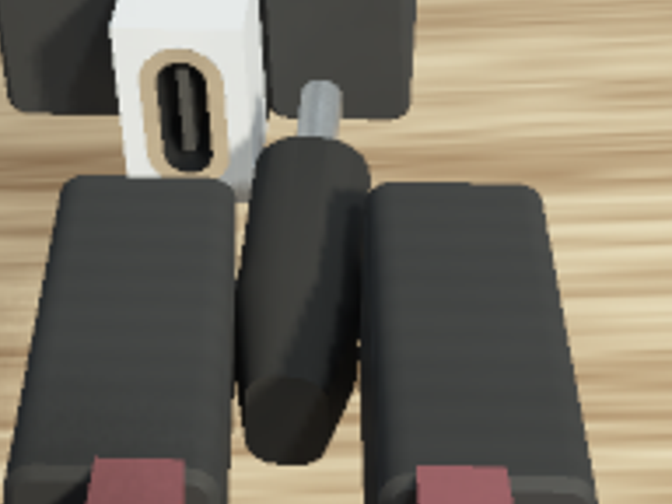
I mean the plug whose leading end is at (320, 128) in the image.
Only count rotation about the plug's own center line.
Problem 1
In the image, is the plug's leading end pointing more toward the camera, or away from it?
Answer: away
